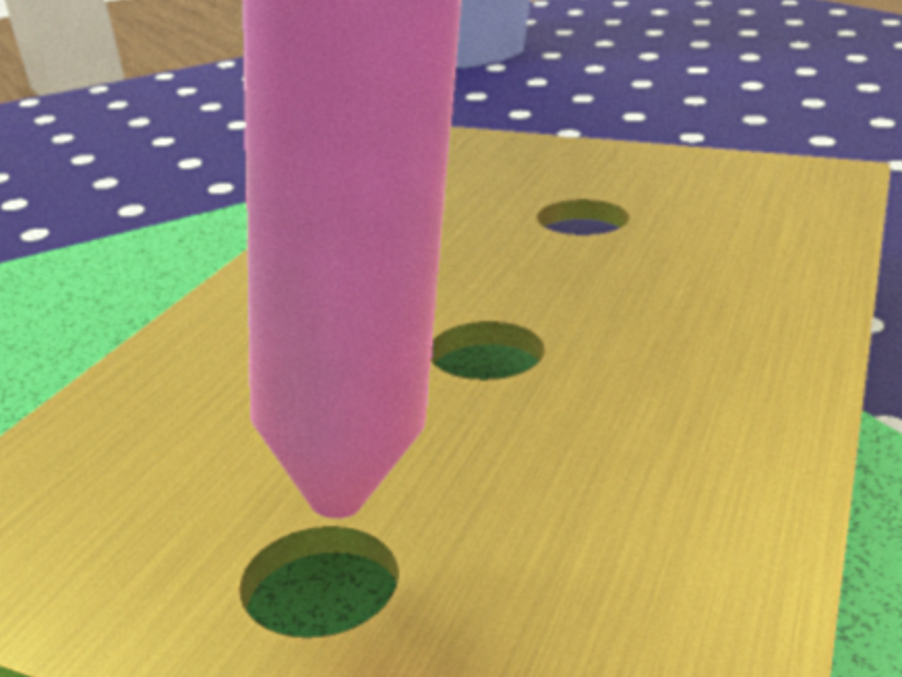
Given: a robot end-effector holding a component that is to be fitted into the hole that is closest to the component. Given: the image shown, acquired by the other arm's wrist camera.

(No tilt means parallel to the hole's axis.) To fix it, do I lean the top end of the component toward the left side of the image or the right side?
Left side

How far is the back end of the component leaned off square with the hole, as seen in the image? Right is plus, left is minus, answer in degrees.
9.2°

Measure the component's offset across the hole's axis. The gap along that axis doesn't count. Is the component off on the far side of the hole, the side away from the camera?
No

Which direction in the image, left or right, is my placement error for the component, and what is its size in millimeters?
Right, 3.7 mm

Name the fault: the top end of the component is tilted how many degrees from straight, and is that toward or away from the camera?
7.9 degrees away from the camera

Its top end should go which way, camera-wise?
Toward the camera.

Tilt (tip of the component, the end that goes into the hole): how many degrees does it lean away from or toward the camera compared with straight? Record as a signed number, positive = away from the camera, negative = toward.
-7.9°
